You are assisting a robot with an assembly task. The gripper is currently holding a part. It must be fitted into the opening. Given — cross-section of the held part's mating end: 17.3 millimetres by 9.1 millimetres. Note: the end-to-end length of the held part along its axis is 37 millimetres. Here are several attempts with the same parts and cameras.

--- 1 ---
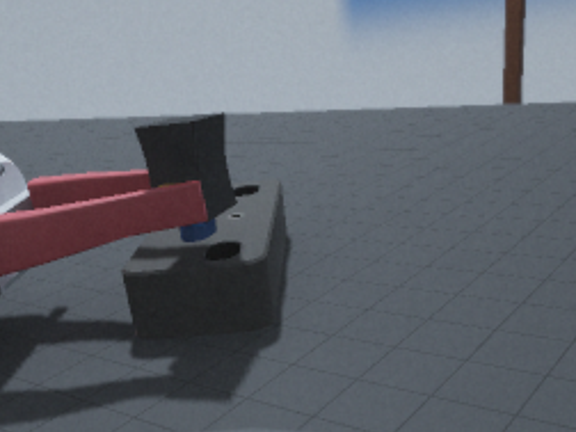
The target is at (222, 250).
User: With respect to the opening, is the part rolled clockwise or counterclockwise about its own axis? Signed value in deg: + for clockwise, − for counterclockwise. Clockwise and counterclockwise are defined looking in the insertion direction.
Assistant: 12

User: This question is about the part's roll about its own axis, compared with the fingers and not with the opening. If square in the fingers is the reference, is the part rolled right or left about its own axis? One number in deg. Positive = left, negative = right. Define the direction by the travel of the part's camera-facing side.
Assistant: 12
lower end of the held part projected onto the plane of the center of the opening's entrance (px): (202, 253)

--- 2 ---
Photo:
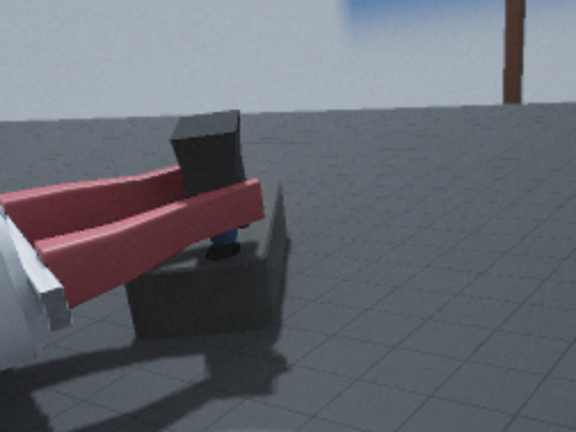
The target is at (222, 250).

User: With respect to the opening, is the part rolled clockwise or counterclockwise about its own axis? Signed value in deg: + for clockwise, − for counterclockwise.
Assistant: -3

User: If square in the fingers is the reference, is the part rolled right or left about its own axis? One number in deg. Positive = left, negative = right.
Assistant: 29
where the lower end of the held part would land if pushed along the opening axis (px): (226, 248)

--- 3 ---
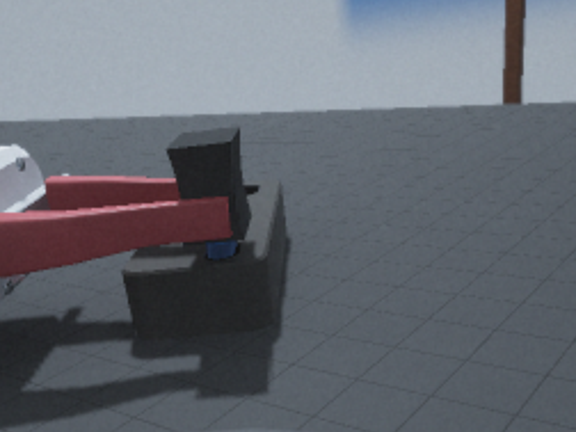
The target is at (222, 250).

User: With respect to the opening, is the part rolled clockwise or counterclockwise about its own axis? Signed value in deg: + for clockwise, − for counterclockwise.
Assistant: 0

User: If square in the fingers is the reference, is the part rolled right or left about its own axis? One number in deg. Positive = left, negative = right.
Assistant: 0
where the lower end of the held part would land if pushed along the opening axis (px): (222, 252)

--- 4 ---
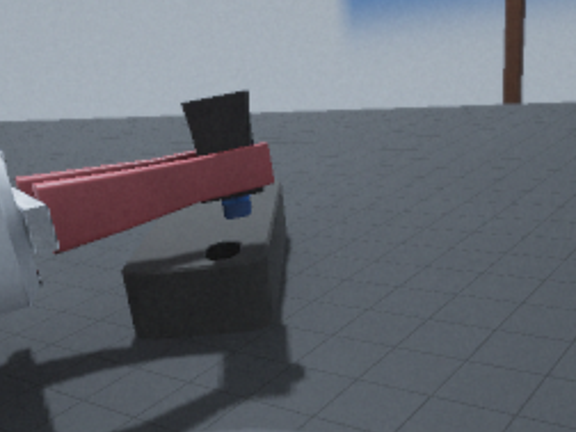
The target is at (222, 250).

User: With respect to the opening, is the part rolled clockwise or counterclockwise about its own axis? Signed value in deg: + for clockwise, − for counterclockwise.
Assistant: -4

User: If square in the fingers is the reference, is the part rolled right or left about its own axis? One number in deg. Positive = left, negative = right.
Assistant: 24
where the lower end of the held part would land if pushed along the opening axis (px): (243, 248)

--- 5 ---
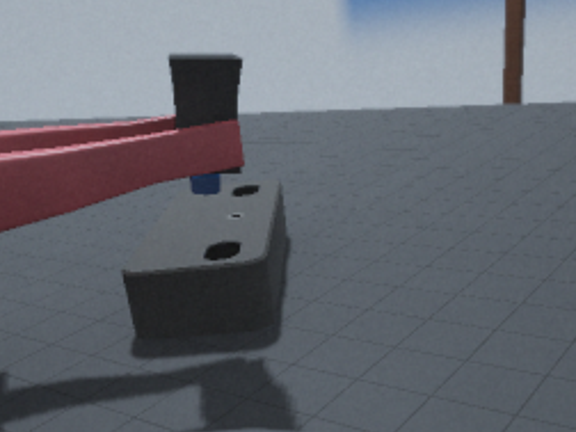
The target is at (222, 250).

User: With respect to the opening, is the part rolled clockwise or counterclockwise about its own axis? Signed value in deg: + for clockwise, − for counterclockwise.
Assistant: -10

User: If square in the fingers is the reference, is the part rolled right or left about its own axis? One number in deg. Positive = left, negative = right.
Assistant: 10
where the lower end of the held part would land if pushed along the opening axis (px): (217, 265)

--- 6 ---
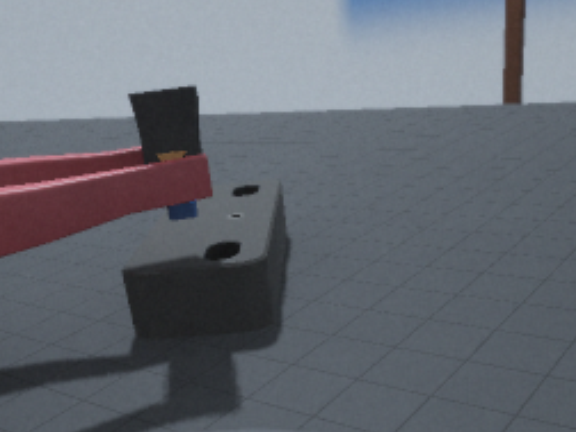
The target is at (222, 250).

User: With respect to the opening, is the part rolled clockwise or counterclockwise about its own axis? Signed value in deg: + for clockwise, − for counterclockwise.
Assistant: -9

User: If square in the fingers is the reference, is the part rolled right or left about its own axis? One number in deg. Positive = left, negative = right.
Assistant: 12
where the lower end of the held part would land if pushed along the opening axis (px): (191, 261)

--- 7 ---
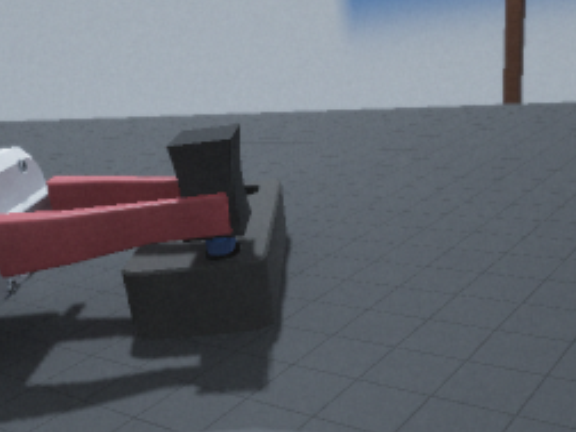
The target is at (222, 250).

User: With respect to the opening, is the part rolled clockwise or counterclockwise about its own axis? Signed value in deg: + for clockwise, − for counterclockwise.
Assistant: 0

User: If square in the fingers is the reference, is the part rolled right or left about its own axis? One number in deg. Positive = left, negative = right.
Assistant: 0
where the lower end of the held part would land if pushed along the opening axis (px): (222, 250)

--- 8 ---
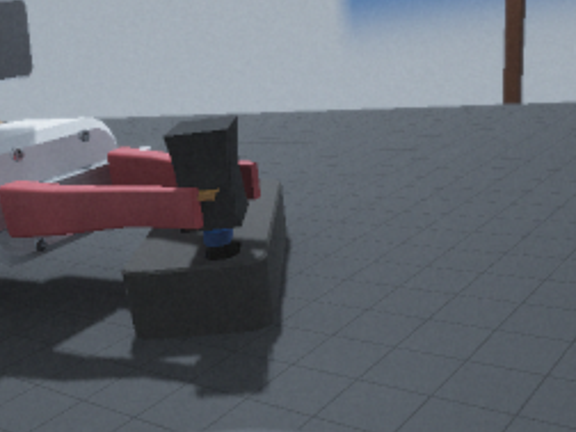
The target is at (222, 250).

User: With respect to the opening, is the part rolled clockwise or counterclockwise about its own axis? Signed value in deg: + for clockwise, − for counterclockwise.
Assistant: 0

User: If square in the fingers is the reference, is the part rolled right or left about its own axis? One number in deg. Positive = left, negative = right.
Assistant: -27
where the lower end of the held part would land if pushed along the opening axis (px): (221, 250)
